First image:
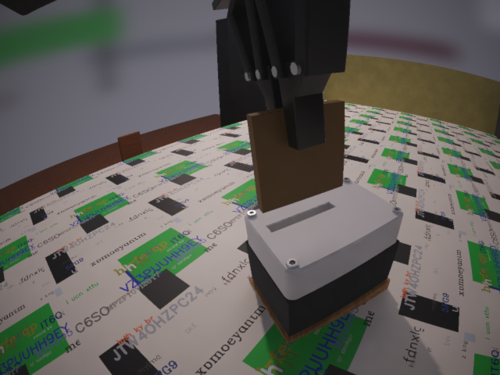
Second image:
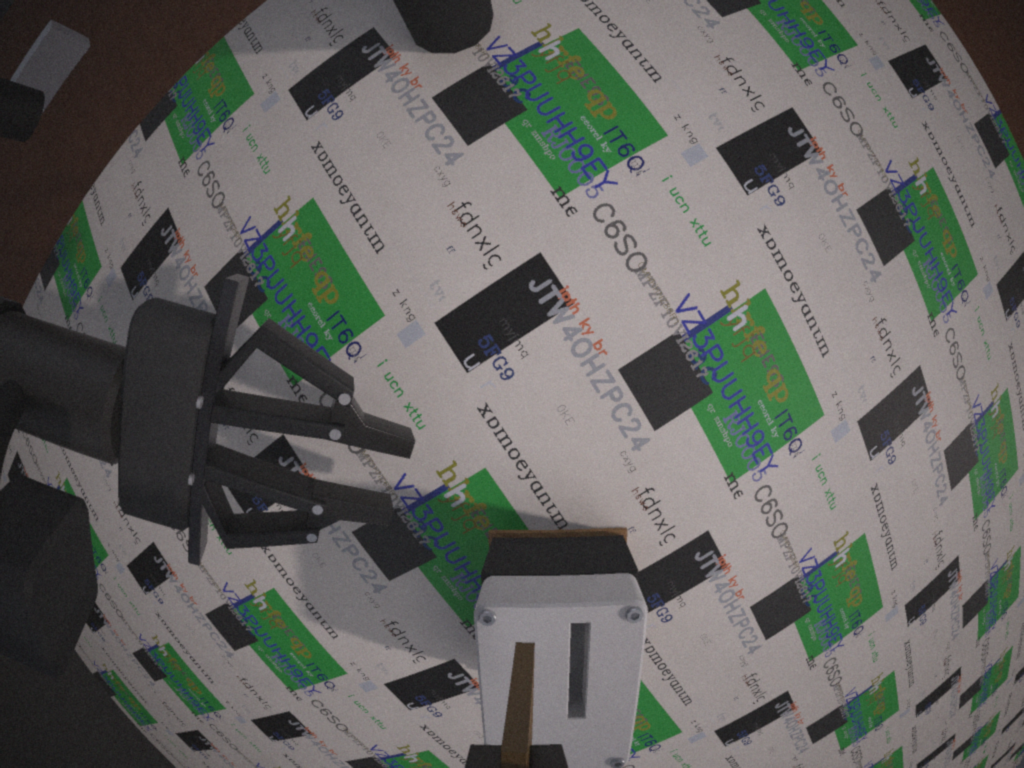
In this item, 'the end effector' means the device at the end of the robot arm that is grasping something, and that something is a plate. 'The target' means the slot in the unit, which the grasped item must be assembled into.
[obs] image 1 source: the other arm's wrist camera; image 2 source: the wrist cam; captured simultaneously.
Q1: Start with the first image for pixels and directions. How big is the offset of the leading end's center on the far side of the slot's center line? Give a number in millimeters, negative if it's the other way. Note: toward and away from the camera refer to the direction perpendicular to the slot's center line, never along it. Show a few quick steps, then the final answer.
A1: The first image: leading end at (303, 196), slot at (302, 216)
The second image: leading end at (524, 699), slot at (578, 674)
Let g be the gap along the axis, d the offset away from the first image's camera, and s the offset to the right in the first image
s ≈ 0.3 mm
In the first image it looks 10.2 mm out along the axis: 0.81 g + 0.59 d = 10.2
In the second image it looks -18.2 mm across the axis (right is positive): 0.79 d - 0.62 s = -18.2
Solving: g = 29.2 mm, d = -22.8 mm
So: -22.8
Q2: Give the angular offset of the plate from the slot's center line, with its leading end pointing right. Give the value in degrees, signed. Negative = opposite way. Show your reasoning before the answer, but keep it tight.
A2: Leading end at (303, 196)
20 mm back along its center line: (302, 161)
If it were straight, that would be at (302, 161)
The difference has a component of 0.0 px left
At about 2.03 px/mm, that's 0.0 / 2.03 = 0.0 mm
Its tail end leans asin(0.0 / 20) = 0° that way
So: 0
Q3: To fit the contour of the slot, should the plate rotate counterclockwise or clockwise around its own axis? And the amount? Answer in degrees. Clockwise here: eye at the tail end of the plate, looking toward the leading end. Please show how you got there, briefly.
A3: Across its leading end, its midline runs from (260, 210) to (339, 184)
Matched to the slot, that would run from (261, 211) to (338, 183)
So it's rolled about 2° clockwise
So: Counterclockwise, 2°
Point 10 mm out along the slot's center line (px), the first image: (302, 203)
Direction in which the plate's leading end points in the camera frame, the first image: [0.12, 0.87, 0.48]
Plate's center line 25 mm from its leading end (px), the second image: (519, 751)
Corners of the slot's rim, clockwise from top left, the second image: (570, 624), (589, 623), (584, 718), (567, 718)
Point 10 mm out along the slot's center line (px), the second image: (579, 690)
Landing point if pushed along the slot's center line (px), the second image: (528, 651)
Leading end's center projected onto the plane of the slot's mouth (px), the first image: (303, 238)
